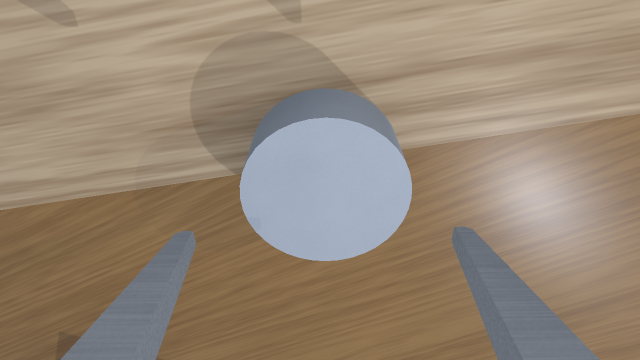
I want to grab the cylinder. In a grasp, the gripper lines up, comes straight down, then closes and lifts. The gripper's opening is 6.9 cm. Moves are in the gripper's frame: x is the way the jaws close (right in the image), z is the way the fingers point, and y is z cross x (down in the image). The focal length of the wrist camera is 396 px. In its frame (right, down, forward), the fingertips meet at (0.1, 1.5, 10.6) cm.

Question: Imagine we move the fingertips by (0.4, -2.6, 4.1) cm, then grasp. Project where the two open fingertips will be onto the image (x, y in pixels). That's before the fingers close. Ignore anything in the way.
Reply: (225, 92) and (441, 88)

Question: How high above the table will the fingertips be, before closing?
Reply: 1.9 cm

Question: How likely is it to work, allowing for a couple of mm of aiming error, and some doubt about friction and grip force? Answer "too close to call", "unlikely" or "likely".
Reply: unlikely
